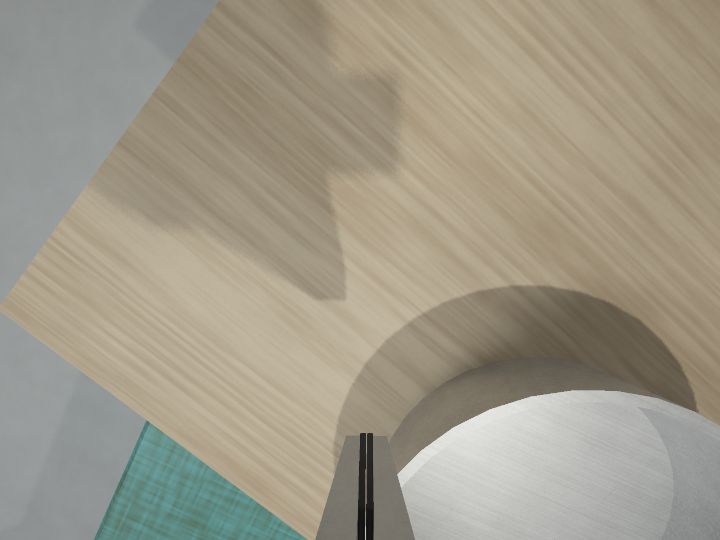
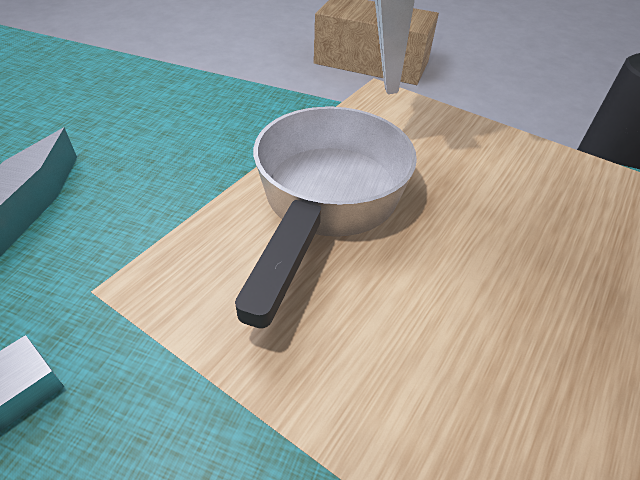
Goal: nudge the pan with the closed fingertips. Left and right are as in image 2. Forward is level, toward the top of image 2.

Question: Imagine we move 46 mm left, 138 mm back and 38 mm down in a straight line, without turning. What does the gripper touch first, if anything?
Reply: The pan
